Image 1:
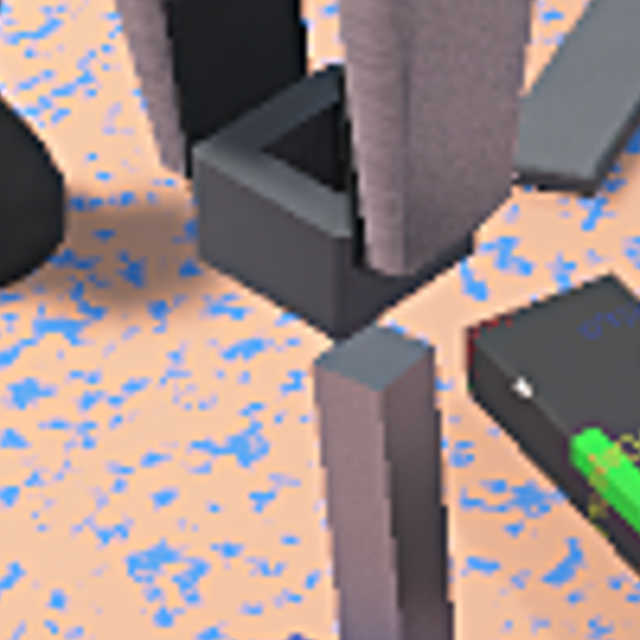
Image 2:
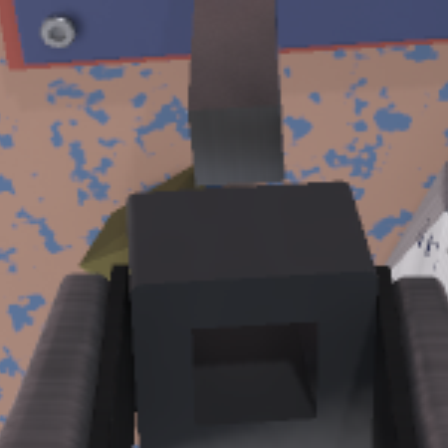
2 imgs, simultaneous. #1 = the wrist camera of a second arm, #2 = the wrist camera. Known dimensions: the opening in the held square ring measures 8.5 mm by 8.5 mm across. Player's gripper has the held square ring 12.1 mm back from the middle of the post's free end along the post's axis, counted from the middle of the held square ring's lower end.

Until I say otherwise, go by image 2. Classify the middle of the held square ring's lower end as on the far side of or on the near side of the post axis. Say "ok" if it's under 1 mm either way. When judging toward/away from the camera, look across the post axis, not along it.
Far side

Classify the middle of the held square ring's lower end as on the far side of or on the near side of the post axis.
Far side

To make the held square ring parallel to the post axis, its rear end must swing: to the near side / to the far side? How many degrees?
Far side, 0.9 degrees

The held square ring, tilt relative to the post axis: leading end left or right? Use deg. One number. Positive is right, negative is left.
-5.9

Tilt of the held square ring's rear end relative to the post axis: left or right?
Right

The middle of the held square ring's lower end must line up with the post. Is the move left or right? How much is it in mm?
0 mm

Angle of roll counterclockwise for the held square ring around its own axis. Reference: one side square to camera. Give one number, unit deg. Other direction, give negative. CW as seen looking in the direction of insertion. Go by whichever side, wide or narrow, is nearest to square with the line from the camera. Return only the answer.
-6.6

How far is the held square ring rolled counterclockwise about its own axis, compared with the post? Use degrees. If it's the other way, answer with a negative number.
-3.9

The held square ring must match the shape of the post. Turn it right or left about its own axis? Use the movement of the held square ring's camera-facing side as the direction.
Left
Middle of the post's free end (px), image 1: (372, 354)
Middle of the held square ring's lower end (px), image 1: (336, 254)
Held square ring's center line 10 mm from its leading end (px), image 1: (336, 152)
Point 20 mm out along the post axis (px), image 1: (355, 150)
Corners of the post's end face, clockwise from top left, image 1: (310, 362), (366, 317), (435, 346), (379, 391)
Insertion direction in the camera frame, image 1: [0.13, 0.73, 0.67]
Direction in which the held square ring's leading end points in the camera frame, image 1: [0.05, 0.69, 0.72]
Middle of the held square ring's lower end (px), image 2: (239, 275)
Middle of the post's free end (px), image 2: (236, 146)
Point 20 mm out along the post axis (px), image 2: (236, 313)
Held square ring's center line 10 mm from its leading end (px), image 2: (254, 370)
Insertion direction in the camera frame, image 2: [0.06, -0.42, 0.91]
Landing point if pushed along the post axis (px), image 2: (239, 179)
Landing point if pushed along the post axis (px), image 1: (347, 374)
